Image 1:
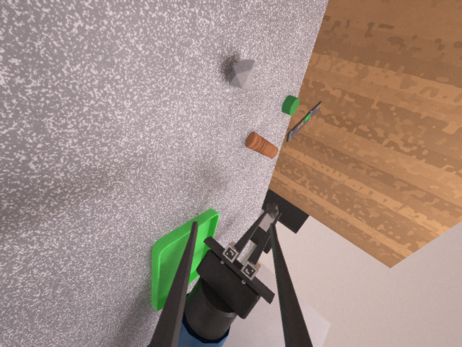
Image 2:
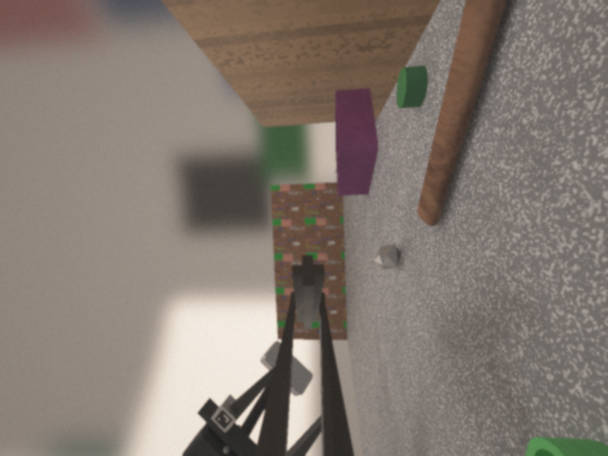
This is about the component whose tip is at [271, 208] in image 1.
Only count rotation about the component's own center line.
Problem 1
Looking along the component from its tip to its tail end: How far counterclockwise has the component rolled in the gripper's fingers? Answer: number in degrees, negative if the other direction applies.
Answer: -4

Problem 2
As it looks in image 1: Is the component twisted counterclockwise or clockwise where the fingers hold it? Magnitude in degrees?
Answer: clockwise, 4 deg

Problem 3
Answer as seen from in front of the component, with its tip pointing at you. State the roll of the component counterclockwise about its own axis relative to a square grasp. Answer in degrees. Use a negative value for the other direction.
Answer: -4

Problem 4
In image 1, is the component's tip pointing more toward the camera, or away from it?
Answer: toward

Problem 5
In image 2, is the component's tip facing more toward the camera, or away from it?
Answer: away
